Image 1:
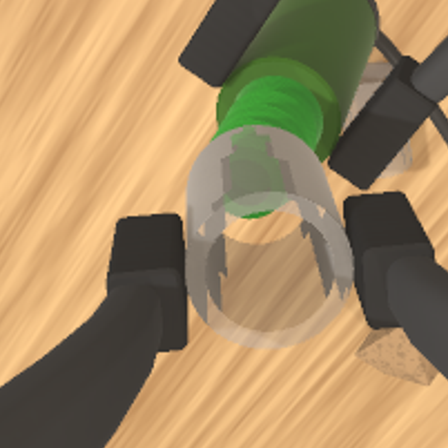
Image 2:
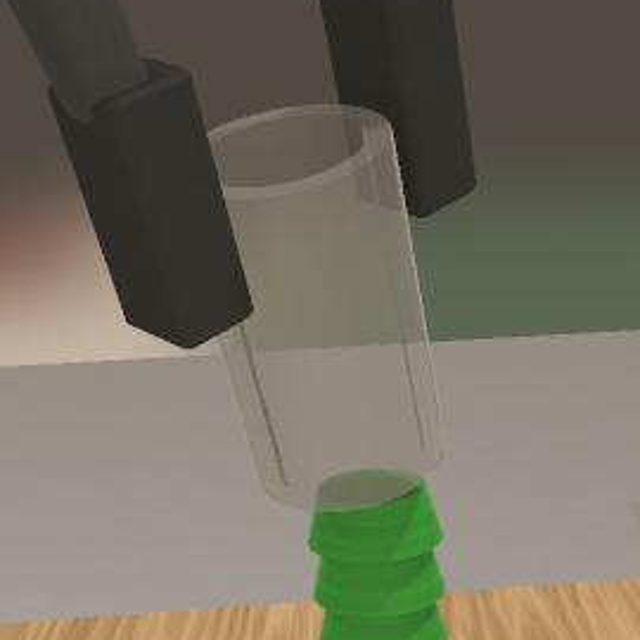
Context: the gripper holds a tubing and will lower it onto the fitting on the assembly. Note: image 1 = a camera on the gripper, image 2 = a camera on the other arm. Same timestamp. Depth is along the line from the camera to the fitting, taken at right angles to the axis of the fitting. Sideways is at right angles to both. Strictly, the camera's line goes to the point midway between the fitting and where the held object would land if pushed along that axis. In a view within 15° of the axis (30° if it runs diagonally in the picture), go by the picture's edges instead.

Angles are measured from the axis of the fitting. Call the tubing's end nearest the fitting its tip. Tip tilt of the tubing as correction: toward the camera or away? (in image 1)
As correction, the tip should be tilted 13.4° toward the camera.
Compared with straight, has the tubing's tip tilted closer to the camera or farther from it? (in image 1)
Farther from the camera.
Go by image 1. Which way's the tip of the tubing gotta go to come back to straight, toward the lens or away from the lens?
Toward
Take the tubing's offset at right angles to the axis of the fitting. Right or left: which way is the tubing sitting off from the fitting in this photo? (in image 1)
right
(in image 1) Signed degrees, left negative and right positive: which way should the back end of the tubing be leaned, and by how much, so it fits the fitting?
-9.6°
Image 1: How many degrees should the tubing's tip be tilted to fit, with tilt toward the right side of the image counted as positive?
9.6°
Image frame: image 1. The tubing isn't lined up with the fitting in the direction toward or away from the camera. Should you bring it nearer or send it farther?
Farther
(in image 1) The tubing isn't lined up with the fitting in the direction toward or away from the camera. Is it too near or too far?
Too near
